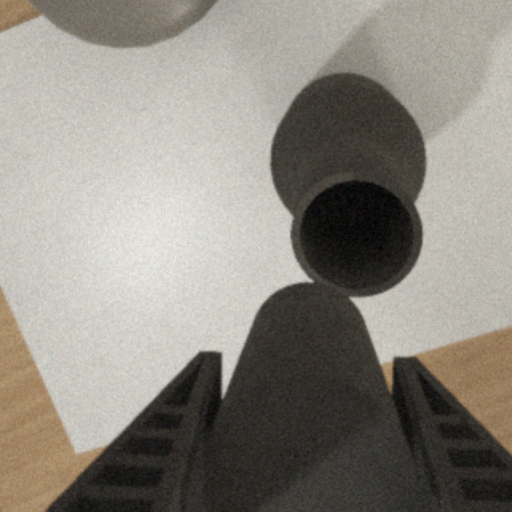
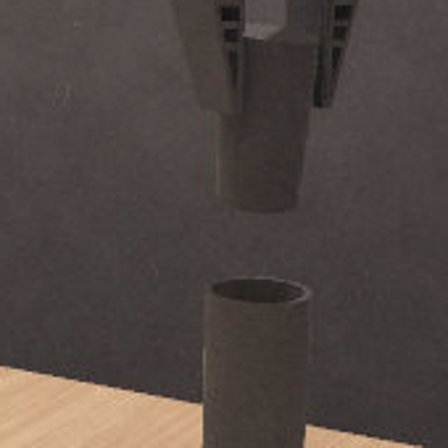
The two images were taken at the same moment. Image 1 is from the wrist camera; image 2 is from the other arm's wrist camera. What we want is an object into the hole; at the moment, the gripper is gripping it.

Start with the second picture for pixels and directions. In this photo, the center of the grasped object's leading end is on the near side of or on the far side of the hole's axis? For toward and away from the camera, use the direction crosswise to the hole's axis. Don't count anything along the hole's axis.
far side

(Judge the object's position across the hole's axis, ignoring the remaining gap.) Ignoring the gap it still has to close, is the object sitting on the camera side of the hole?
No

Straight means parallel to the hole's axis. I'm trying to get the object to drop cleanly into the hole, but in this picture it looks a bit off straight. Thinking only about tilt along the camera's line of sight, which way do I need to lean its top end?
Away from the camera

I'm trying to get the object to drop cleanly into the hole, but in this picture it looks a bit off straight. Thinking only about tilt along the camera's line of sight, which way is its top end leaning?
Toward the camera

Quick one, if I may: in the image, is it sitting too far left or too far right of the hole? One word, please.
left

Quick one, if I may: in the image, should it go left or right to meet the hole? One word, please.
right
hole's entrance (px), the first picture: (356, 235)
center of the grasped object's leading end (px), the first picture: (309, 340)
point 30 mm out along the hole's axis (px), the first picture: (363, 293)
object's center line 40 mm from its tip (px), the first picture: (307, 465)
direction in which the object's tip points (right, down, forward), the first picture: [0.07, -0.05, 1.00]
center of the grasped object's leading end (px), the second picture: (257, 200)
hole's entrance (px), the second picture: (258, 290)
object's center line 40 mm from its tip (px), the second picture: (269, 44)
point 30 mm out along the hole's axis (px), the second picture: (262, 173)
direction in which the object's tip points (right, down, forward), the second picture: [-0.12, 0.87, 0.48]
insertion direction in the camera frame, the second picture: [-0.07, 0.92, 0.38]
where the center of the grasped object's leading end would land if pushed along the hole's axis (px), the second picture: (255, 274)
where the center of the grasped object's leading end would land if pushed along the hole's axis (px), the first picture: (312, 295)

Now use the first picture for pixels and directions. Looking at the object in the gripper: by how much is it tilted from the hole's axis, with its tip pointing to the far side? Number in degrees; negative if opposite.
+6
